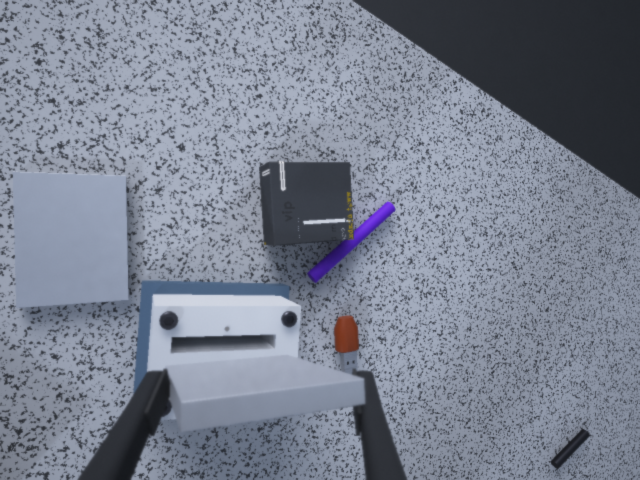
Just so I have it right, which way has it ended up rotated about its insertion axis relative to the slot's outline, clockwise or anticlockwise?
Anticlockwise
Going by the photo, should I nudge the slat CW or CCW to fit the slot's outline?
Nudge it 2.3° CW.
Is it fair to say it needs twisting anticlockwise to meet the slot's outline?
No
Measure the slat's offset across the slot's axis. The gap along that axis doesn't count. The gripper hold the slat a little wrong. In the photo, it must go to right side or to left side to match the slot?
Right side
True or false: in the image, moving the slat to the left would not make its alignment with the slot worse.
False
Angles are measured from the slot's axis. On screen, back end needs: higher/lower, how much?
Lower, 10.1°
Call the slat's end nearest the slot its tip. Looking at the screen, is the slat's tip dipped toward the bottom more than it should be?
Yes
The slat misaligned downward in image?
Yes
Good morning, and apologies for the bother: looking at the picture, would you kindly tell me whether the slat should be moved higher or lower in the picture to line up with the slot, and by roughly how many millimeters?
Higher, by 1.7 mm
